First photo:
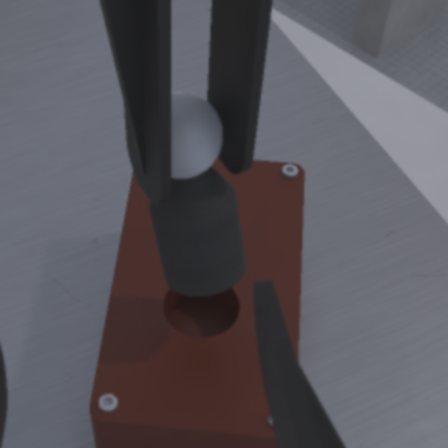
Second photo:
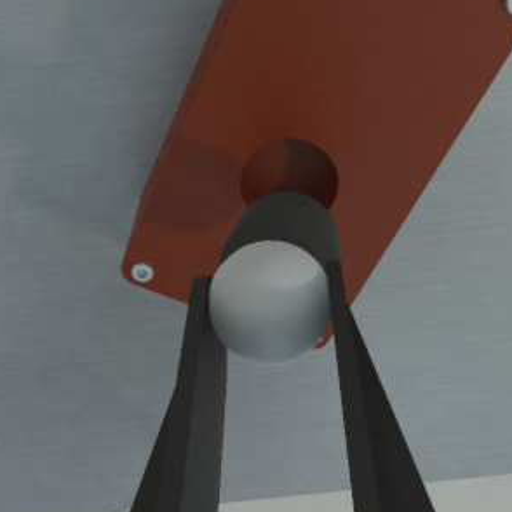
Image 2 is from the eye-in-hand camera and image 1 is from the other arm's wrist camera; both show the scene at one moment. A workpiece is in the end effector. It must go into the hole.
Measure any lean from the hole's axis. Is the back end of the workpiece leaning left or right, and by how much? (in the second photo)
Left, 4.1°

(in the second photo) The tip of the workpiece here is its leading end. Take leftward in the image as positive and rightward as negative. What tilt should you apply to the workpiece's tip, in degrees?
4.1°

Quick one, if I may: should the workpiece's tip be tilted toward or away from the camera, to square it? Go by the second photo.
Toward

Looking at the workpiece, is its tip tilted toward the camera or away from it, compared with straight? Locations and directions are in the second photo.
away

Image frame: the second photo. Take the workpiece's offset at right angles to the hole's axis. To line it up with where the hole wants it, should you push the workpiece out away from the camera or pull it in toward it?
Pull in

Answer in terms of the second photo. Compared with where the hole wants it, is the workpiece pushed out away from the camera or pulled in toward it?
Pushed out

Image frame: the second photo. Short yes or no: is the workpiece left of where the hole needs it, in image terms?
Yes

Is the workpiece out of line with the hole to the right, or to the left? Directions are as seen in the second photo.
left
